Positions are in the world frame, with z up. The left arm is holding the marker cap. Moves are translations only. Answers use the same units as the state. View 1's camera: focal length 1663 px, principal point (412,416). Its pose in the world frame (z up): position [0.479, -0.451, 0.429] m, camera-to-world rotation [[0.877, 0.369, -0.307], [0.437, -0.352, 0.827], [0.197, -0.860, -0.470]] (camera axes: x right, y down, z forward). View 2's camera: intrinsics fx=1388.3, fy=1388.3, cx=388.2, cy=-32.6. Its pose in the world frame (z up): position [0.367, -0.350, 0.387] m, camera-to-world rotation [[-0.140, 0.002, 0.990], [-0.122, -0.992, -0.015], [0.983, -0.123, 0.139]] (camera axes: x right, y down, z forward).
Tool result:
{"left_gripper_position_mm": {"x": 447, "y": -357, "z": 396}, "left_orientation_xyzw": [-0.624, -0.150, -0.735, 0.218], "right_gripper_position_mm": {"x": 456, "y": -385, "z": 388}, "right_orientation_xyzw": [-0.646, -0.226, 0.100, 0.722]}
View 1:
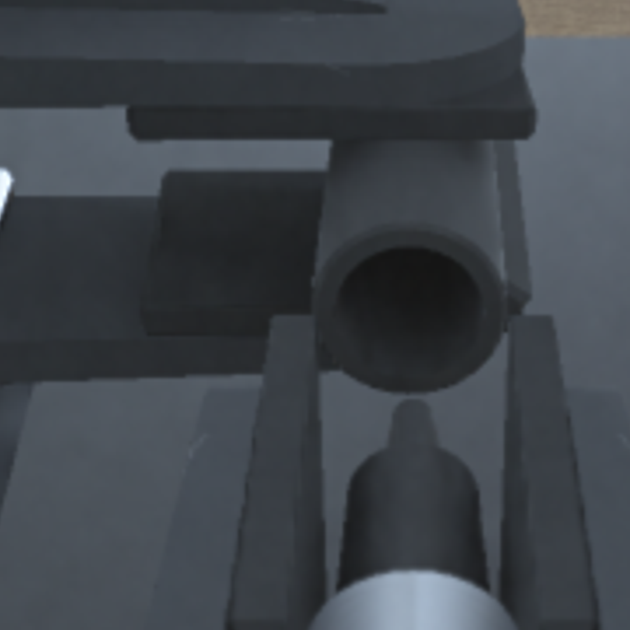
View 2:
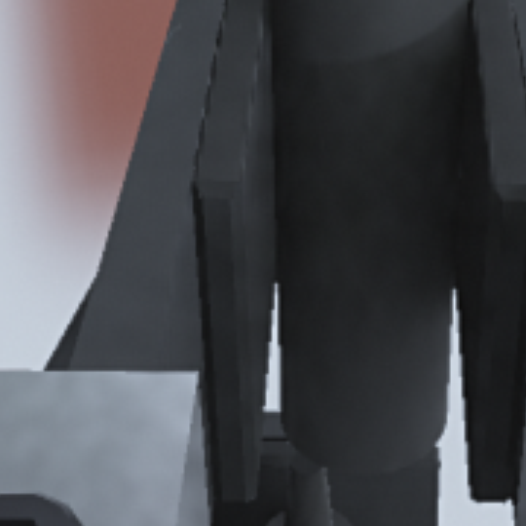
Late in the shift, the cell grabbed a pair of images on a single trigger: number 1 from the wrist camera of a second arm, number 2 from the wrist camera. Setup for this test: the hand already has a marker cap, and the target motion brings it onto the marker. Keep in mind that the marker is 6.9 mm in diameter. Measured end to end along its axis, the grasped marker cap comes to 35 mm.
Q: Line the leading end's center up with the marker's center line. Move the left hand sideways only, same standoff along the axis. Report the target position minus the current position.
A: {"x": 1, "y": 1, "z": -3}
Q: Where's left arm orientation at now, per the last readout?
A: [-0.624, -0.150, -0.735, 0.218]
